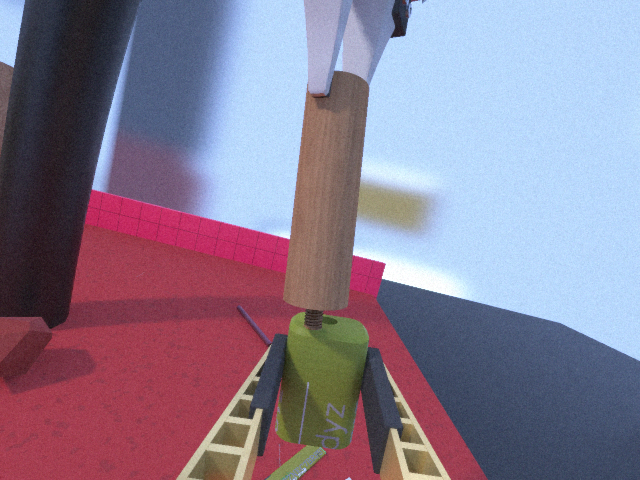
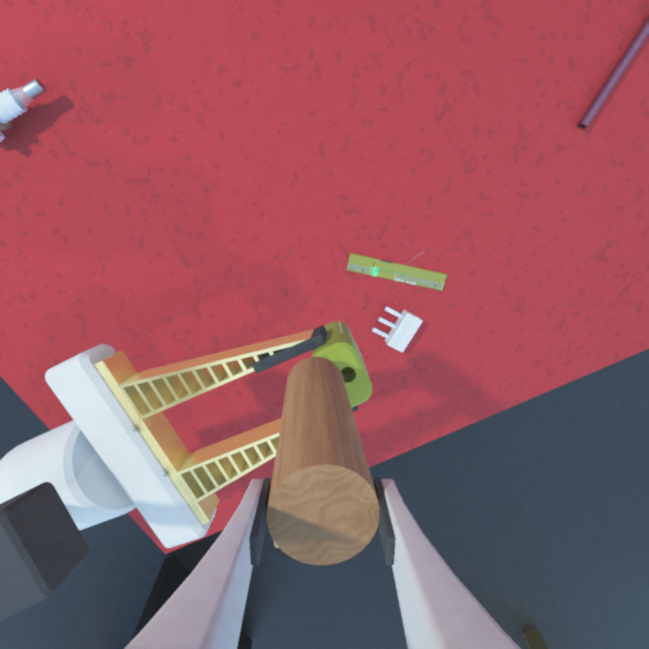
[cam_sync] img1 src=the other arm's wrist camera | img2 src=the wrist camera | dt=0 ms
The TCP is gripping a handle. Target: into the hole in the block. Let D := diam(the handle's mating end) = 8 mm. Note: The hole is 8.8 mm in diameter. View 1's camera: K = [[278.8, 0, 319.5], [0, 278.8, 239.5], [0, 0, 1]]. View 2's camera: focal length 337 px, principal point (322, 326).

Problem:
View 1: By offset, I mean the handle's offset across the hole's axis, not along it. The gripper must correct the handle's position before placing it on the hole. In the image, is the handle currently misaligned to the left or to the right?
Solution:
To the left
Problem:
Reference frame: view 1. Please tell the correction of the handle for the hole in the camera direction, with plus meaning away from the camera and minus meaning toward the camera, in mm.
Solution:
+15.4 mm
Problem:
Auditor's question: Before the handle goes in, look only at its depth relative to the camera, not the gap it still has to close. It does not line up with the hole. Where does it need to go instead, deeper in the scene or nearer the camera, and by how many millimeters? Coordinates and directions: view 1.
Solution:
Deeper in the scene, 15.4 mm
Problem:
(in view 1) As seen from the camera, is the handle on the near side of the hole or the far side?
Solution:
near
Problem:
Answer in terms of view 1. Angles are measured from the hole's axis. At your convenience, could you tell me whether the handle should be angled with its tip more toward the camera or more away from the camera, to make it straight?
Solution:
Away
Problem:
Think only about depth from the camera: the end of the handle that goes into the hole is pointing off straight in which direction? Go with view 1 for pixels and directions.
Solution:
Toward the camera
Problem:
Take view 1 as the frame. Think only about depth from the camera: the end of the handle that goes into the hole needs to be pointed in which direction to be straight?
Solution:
Away from the camera
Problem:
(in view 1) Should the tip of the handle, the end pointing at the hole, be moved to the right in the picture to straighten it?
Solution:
No
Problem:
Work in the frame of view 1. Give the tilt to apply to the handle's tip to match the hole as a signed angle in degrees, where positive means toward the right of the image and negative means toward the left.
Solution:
-3°
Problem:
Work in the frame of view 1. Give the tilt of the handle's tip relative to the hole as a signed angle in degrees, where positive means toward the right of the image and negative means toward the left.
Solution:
+3°
